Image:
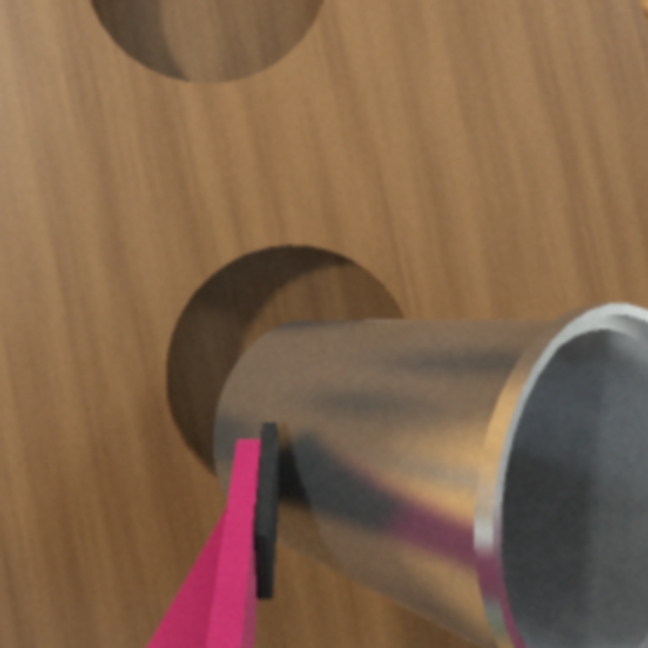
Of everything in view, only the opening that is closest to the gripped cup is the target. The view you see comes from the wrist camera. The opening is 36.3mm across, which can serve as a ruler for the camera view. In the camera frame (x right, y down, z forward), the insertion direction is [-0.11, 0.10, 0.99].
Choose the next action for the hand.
Swing the gripped cup's back end 35° to the left, pivoting on its leading end. Shift the gripped cup 5 mm toward the top of the picture. Then guide it straight in.
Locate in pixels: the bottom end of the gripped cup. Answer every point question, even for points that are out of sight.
x=300, y=427
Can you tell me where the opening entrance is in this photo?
x=292, y=371
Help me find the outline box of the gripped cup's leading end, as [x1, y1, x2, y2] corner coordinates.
[213, 320, 376, 538]
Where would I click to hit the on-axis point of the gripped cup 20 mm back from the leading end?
x=411, y=452
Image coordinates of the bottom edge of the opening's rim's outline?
x=291, y=501
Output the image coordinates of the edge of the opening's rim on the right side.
x=416, y=369
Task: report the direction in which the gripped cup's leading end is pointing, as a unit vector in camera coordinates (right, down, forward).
[-0.65, 0.09, 0.75]
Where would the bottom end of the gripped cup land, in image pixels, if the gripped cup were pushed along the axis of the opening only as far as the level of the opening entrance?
x=291, y=403
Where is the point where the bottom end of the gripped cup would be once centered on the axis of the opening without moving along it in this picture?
x=301, y=391
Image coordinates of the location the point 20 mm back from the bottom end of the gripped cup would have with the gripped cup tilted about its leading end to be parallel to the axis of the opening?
x=314, y=465
